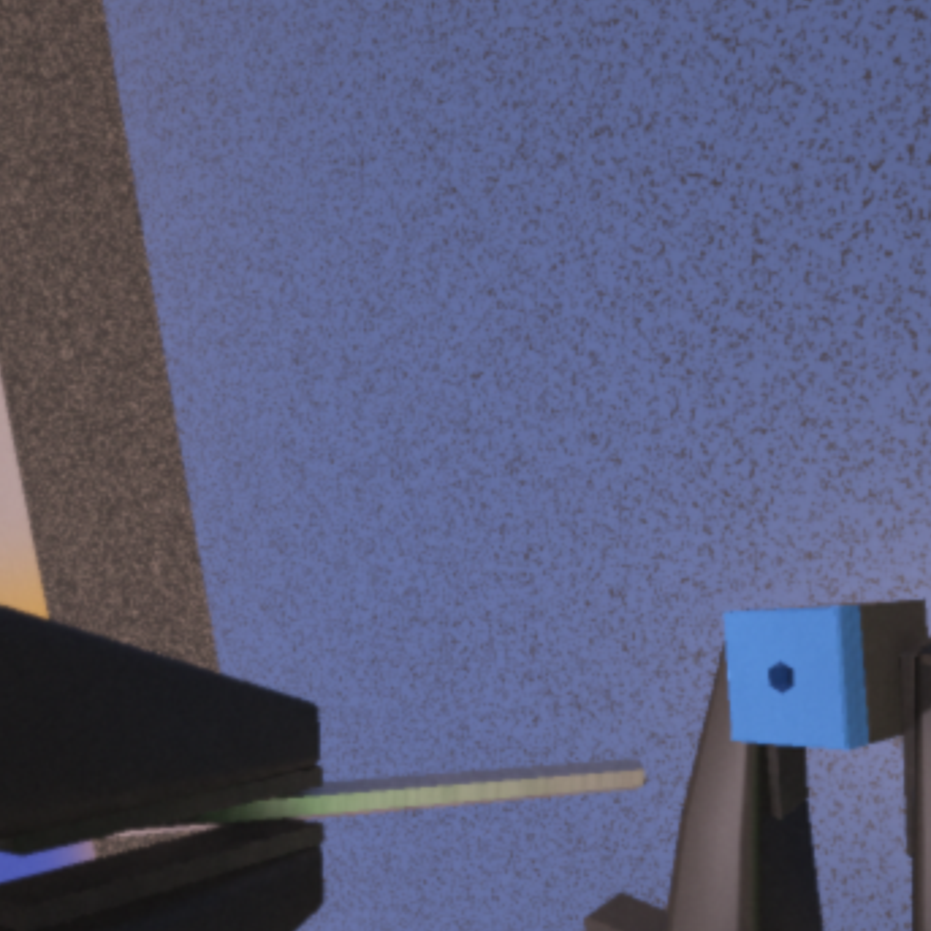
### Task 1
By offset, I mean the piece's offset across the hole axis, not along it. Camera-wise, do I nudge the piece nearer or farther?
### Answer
nearer
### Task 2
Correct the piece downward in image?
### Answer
No
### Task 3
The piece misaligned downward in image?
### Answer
Yes
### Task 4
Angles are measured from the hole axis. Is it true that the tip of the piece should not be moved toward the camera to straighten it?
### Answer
Yes
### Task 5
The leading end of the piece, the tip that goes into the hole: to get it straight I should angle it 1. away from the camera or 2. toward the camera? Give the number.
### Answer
1
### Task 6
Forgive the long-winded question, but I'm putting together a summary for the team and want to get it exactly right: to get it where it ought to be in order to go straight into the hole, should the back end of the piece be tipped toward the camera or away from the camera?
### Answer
Toward
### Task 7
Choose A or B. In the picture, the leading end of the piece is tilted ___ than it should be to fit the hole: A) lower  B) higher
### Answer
A
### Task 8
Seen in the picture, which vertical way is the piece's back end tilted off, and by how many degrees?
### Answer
Up, 7°
